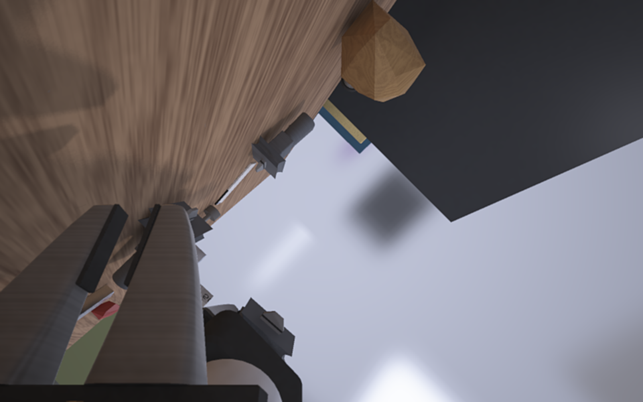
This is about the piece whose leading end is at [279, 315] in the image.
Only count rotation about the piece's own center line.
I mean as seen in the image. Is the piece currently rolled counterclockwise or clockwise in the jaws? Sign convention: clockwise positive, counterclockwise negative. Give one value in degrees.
0
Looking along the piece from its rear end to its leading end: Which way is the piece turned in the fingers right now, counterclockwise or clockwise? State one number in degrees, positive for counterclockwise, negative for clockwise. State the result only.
0
